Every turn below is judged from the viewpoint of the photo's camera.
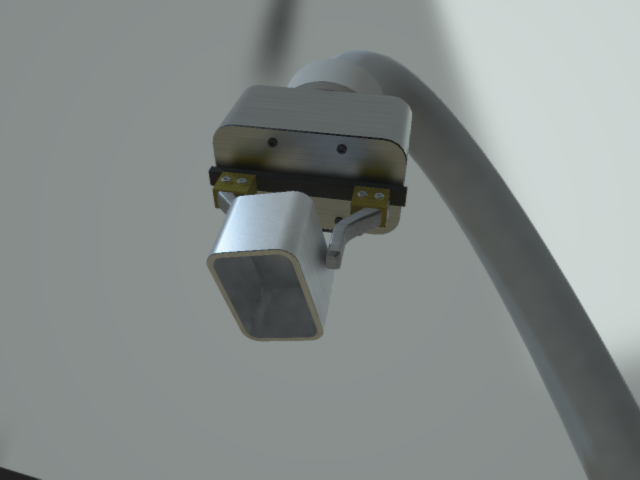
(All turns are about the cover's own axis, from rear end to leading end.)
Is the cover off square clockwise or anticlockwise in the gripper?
Anticlockwise
